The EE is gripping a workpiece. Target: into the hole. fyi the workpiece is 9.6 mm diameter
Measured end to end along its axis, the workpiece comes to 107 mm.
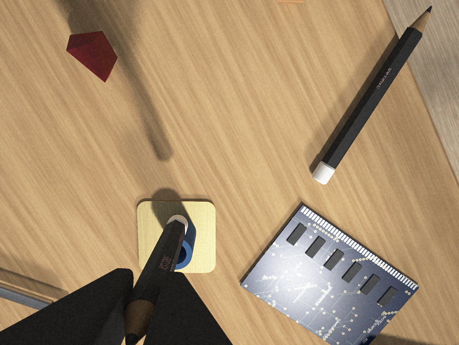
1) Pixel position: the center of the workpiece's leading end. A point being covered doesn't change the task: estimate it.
(177, 224)
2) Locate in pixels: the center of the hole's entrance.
(175, 253)
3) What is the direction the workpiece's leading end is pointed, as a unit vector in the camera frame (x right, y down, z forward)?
[-0.03, -0.11, 0.99]
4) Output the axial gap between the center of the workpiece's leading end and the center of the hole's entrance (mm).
12 mm
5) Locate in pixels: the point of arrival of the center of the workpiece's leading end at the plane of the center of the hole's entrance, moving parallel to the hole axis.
(180, 215)
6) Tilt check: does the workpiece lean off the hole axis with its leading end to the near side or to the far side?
far side
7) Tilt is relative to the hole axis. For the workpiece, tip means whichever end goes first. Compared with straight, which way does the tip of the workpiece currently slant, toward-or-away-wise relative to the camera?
Away from the camera
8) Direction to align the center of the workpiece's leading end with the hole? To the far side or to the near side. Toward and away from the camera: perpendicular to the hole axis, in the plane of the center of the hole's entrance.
far side
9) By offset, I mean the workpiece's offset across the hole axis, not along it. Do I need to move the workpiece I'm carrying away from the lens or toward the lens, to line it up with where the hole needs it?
I need to move it away from the lens.
